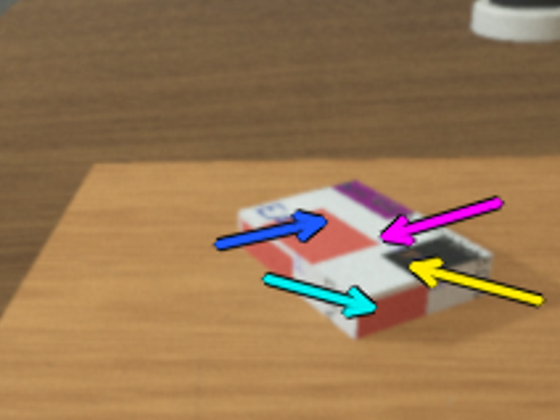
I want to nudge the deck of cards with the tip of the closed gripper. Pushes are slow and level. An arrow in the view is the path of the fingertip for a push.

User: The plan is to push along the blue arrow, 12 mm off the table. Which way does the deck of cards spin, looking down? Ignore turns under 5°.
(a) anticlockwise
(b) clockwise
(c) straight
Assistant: b
